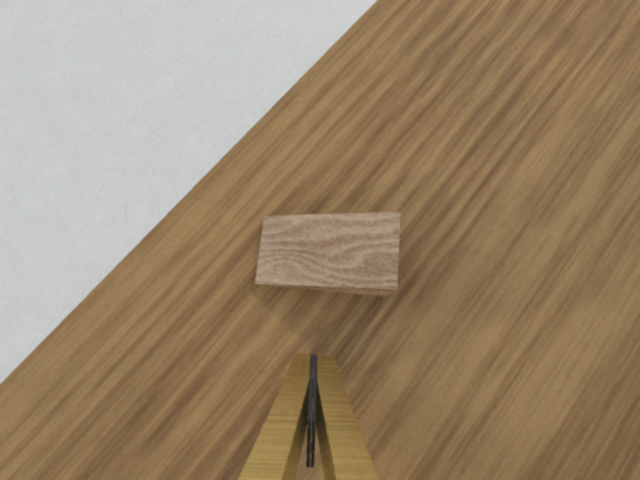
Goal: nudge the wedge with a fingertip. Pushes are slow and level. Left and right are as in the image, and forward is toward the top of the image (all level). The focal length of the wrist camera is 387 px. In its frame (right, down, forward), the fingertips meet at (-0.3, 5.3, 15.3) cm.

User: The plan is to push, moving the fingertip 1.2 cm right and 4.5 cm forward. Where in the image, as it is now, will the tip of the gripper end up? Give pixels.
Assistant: (341, 261)

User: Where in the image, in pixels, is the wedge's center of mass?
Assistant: (341, 253)

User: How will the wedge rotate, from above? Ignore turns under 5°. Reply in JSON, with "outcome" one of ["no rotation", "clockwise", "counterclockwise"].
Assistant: {"outcome": "no rotation"}

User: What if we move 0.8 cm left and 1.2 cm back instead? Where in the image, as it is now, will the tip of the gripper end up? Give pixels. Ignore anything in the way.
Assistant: (292, 406)

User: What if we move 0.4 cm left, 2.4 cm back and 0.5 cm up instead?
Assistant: (302, 444)
